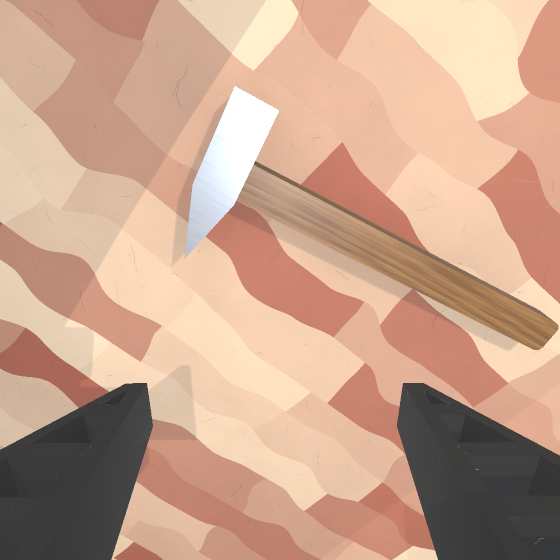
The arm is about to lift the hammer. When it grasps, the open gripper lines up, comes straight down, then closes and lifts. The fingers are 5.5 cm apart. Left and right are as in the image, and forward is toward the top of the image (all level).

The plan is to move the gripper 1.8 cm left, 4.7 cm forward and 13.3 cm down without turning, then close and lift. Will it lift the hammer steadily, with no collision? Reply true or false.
true
